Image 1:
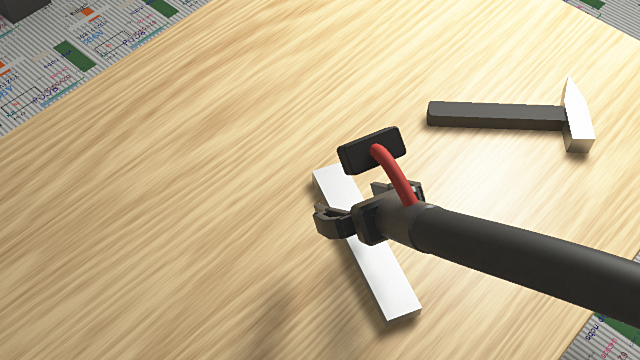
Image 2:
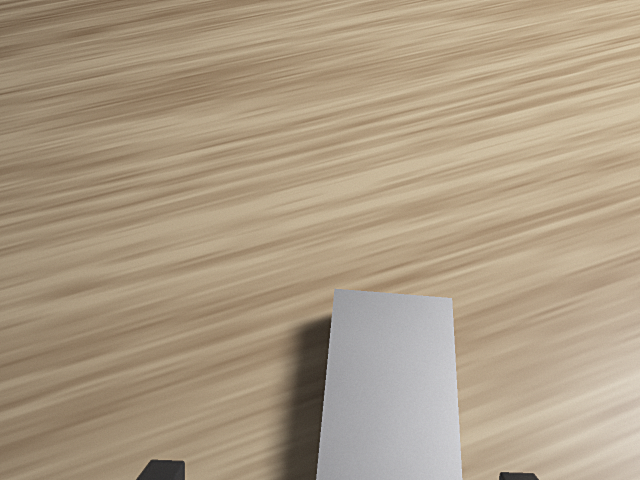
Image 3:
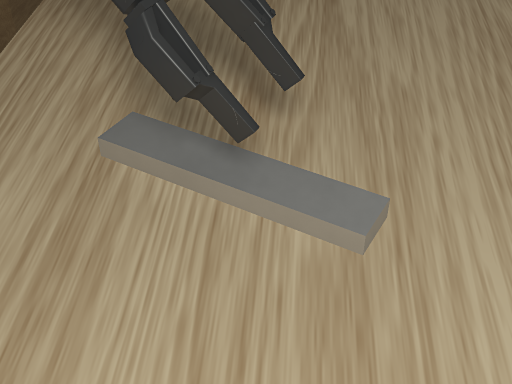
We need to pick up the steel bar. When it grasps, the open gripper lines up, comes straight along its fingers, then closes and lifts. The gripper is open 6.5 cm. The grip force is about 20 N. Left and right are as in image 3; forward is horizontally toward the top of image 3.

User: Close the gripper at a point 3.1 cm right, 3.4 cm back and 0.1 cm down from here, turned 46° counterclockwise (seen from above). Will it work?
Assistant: No.
